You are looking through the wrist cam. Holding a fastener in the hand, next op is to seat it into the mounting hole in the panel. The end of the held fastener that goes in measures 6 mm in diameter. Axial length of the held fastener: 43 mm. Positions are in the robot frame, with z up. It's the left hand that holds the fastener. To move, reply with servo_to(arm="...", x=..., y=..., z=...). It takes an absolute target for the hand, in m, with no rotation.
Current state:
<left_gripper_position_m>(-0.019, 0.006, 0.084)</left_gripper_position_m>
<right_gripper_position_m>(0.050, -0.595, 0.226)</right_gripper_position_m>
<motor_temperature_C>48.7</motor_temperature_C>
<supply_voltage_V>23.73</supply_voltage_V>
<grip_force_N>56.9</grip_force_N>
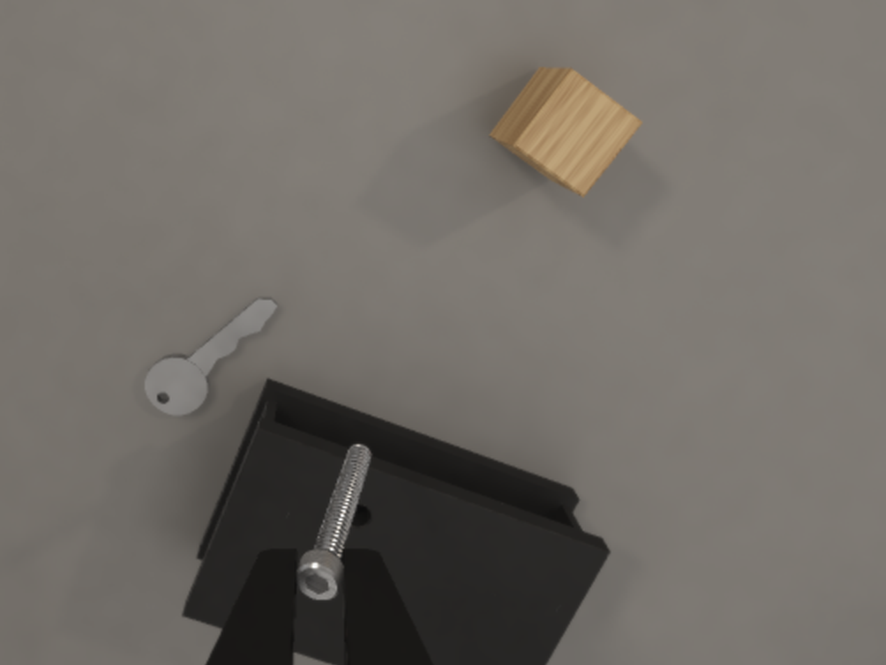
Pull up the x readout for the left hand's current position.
-0.019
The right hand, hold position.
servo_to(arm="right", x=0.050, y=-0.595, z=0.226)
